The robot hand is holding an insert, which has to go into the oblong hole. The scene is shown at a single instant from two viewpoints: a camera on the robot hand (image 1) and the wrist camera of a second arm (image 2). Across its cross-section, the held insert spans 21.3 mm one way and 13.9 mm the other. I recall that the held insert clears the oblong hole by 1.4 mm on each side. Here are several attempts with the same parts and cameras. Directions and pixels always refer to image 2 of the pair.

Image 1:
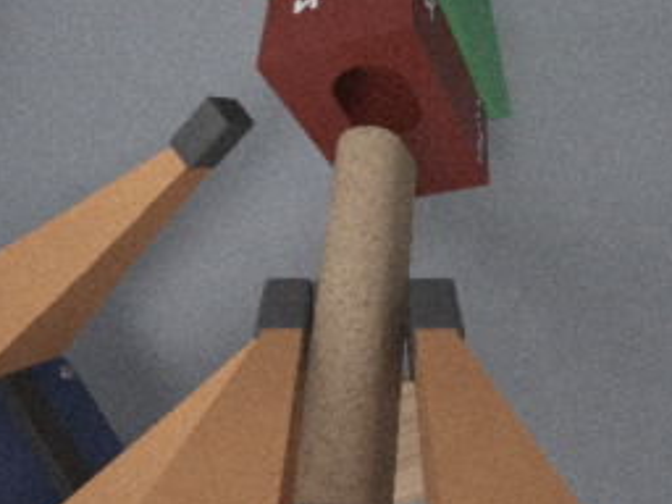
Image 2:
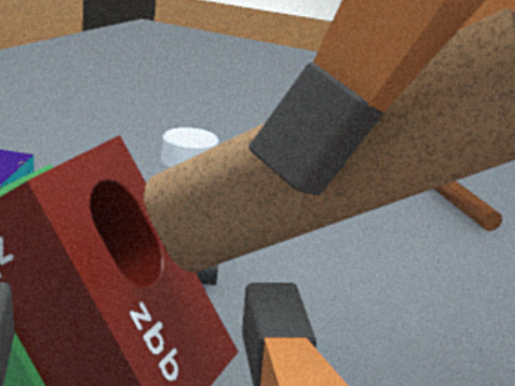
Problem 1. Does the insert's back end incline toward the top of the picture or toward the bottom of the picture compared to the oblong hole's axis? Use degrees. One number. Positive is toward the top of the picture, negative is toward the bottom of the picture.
-2
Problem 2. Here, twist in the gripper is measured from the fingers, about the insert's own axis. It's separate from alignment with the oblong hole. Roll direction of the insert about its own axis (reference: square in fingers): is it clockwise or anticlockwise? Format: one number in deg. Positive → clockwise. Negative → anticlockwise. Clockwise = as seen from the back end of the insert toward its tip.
-23
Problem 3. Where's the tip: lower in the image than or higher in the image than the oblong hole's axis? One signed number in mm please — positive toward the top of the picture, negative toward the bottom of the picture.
-2
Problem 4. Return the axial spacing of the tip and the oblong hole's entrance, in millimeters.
11 mm

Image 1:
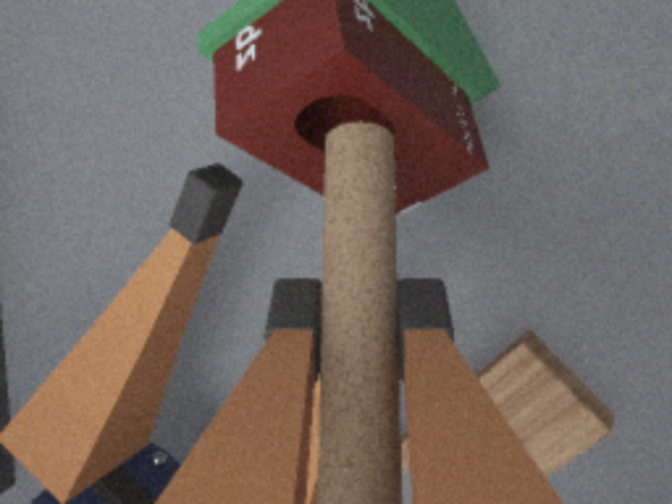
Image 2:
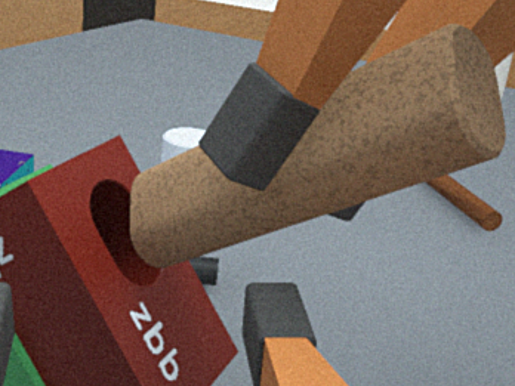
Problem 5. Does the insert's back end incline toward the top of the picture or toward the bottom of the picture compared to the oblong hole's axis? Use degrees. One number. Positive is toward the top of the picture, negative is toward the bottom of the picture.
-2
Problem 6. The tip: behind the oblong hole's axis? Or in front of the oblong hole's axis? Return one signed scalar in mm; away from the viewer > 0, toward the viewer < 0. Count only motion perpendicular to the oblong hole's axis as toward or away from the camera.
2
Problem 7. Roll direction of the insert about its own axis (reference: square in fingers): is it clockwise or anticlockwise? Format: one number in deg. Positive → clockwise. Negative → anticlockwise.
2
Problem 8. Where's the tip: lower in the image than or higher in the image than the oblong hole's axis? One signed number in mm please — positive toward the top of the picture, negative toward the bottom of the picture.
0
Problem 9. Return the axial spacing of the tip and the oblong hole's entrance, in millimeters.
6 mm

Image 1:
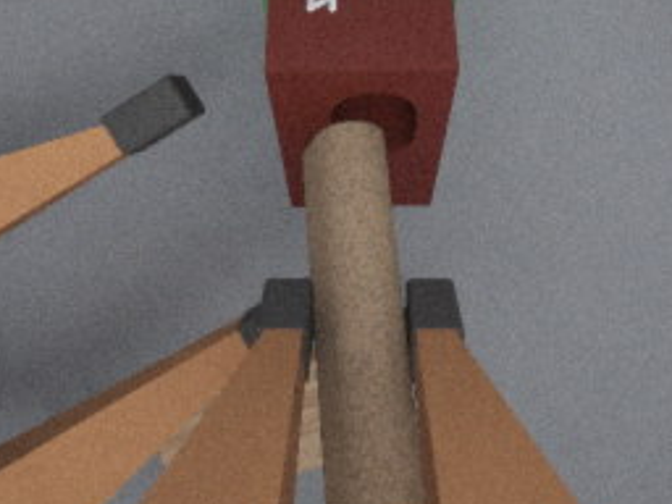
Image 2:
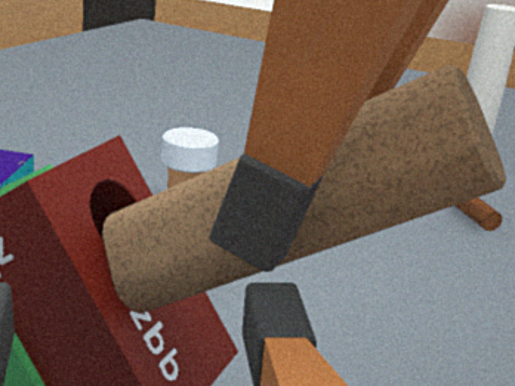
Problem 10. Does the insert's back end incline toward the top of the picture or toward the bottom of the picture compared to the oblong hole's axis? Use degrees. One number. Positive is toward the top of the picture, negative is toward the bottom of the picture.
-2
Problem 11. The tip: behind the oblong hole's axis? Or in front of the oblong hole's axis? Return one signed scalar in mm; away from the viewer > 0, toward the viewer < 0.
-6
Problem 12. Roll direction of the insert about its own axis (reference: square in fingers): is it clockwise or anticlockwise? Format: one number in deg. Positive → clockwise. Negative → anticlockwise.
24
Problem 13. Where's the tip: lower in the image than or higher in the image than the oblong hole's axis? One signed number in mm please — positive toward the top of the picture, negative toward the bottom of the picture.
-6
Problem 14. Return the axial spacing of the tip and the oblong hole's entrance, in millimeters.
1 mm

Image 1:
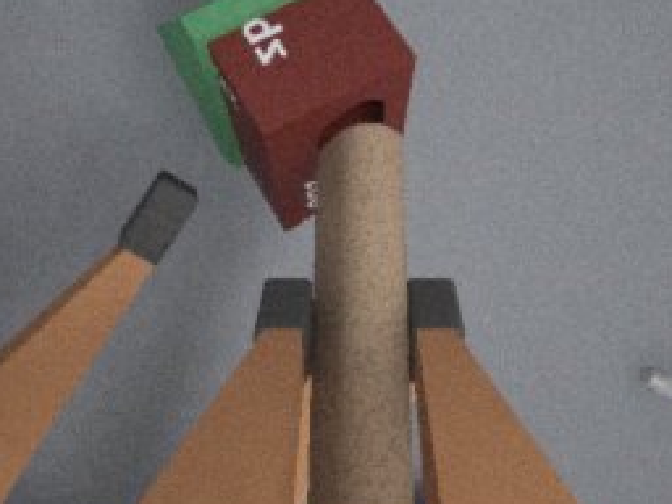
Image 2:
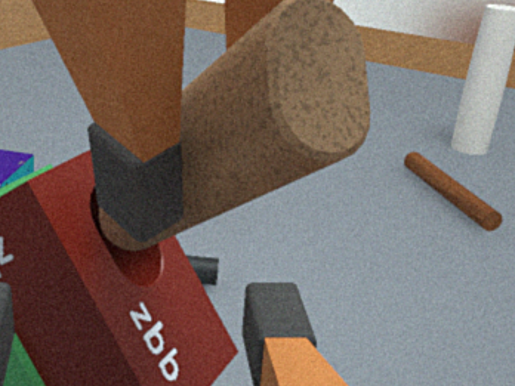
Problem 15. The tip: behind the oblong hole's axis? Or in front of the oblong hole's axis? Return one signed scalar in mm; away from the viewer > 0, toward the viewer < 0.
-2
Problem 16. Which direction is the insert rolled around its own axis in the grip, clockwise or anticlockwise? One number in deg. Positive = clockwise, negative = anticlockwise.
32
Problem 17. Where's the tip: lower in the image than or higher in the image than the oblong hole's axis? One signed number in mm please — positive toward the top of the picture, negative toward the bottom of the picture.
6
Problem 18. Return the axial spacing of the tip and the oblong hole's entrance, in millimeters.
6 mm

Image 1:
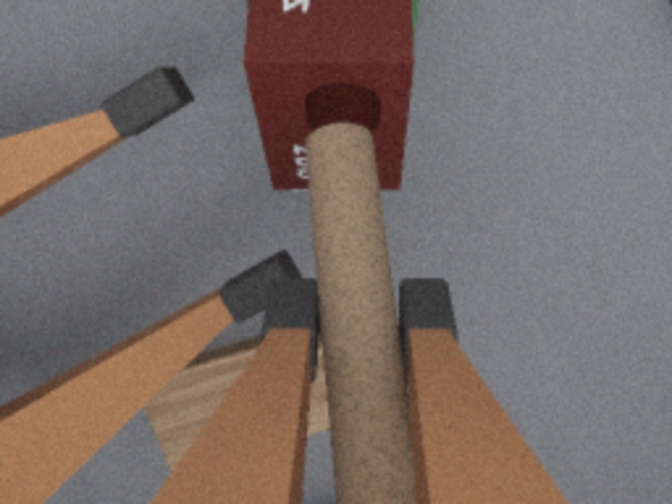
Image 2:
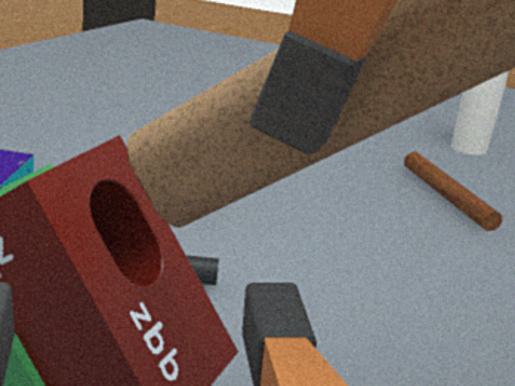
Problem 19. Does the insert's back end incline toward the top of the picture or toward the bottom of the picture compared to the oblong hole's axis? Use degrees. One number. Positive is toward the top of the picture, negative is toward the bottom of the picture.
1
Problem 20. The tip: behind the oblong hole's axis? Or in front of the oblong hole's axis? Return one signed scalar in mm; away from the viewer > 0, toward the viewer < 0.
-1
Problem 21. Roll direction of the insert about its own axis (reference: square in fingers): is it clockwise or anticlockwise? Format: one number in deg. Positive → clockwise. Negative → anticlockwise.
0
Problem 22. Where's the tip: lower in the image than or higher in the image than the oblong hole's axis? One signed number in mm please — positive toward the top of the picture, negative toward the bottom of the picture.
7
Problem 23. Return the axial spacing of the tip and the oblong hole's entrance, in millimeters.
13 mm

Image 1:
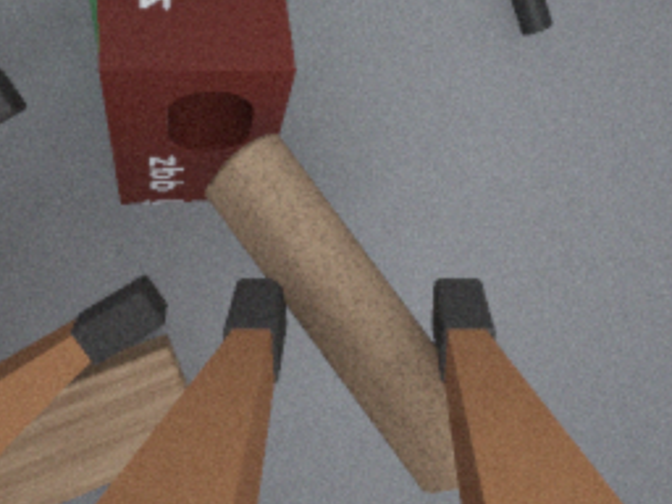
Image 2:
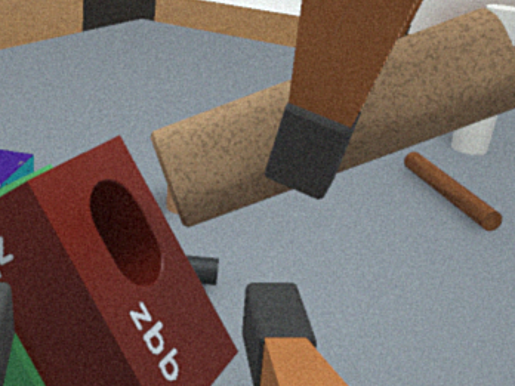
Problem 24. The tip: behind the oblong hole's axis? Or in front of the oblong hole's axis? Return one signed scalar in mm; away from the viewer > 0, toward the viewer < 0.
4
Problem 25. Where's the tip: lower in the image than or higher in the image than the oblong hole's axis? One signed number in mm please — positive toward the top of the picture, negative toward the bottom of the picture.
6
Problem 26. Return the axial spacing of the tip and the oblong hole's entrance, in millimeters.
12 mm
